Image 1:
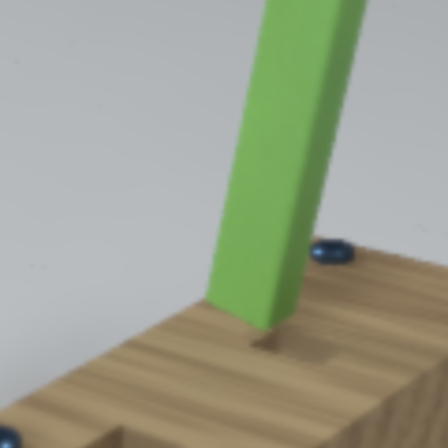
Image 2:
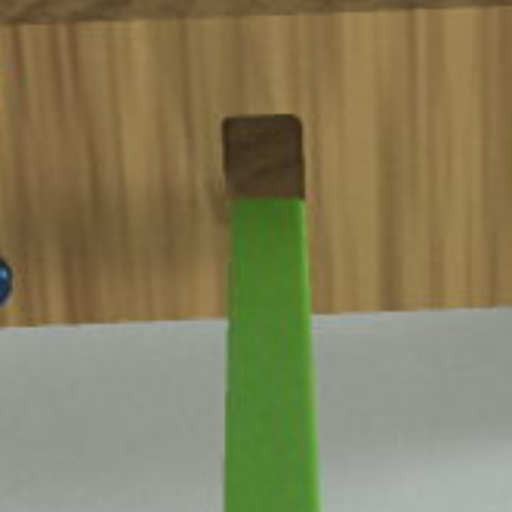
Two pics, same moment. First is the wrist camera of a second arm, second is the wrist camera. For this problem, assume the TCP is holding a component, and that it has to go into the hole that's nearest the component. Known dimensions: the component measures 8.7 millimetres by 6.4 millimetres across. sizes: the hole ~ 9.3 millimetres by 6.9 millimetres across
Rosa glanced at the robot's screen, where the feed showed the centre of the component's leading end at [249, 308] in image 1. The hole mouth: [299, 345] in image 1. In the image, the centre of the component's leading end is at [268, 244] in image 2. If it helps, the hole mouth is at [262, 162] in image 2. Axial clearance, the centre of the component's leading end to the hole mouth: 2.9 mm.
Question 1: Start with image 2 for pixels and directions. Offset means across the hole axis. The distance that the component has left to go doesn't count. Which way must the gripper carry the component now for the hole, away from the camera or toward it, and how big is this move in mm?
Toward the camera, 6.5 mm.

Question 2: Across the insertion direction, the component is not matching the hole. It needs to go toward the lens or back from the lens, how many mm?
Toward the lens, 6.5 mm.

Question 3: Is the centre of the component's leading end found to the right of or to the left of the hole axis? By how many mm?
0.4 mm right

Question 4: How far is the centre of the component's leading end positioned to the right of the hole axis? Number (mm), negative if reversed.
0.4

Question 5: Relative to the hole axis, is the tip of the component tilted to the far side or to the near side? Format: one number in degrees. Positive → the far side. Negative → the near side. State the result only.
12
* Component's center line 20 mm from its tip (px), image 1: [283, 149]
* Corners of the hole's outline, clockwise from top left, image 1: [246, 345], [280, 325], [352, 344], [319, 365]
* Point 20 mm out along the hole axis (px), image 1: [304, 174]
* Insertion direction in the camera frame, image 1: [0.05, 0.93, 0.36]
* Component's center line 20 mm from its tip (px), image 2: [269, 343]
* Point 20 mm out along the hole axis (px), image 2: [263, 300]
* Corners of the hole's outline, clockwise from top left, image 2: [219, 117], [301, 114], [304, 206], [224, 209]
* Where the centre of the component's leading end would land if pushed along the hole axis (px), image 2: [268, 225]
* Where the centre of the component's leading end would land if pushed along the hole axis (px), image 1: [248, 331]

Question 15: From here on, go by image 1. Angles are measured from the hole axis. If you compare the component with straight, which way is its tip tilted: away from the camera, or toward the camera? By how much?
Away from the camera, 7 degrees

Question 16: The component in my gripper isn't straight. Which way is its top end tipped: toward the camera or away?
Toward the camera.
